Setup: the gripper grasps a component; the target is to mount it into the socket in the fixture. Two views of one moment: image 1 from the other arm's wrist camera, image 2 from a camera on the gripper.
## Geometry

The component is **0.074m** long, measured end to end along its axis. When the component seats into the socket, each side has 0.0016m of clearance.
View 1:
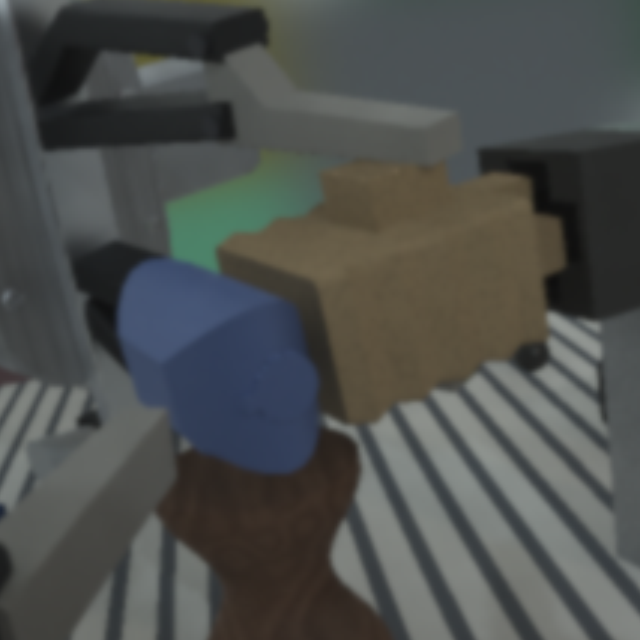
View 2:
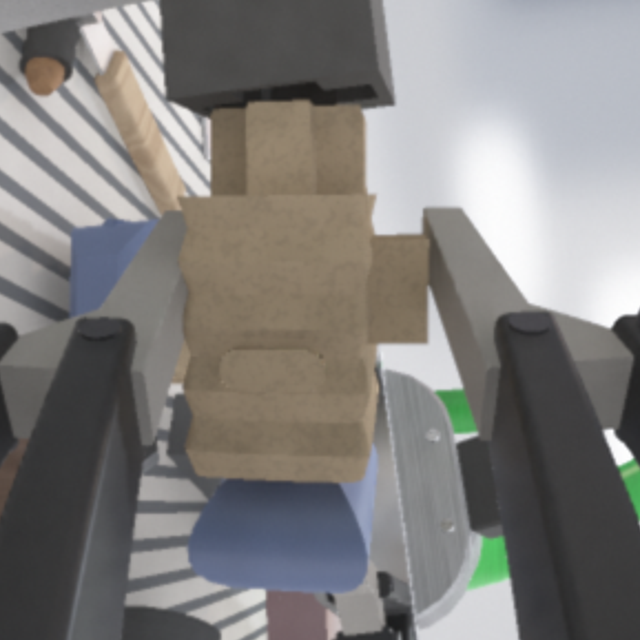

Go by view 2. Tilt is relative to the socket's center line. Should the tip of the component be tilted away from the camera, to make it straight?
Yes
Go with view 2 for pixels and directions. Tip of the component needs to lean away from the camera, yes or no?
Yes
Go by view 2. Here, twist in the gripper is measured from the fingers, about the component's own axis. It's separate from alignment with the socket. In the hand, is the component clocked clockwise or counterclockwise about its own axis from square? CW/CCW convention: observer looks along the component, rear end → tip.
counterclockwise
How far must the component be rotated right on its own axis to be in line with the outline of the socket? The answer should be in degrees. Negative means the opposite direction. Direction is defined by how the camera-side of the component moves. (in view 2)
-3.9
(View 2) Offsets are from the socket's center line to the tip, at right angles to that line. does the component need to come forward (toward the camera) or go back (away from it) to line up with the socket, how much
back, 1.4 mm
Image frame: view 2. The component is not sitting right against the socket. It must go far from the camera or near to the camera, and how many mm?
Far from the camera, by 1.4 mm.
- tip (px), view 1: (522,232)
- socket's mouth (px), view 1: (533,231)
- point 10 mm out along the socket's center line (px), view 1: (489,241)
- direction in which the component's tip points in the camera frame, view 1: [0.76, -0.36, 0.54]
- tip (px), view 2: (289,110)
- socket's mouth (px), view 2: (292,102)
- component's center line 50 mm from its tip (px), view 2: (294,428)
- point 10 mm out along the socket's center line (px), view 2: (298,165)
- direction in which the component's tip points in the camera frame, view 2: [-0.01, -1.00, 0.04]
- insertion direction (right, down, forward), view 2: [-0.10, -0.99, 0.10]
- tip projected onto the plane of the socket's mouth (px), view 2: (288,101)
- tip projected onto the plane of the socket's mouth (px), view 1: (528,231)
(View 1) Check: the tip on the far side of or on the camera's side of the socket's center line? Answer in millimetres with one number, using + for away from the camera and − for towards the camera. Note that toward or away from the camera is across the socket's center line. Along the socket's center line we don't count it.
1.4
